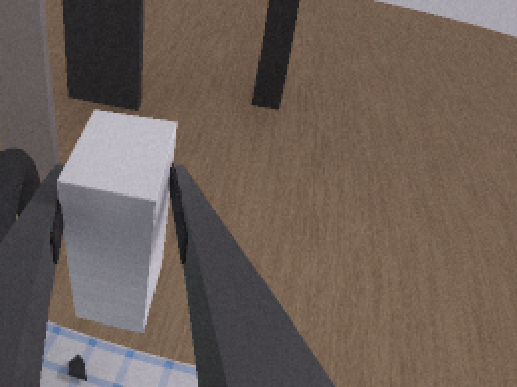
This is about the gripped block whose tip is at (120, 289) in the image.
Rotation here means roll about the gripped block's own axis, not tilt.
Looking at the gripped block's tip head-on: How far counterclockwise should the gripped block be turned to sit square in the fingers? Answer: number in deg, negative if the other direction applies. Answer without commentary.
-15
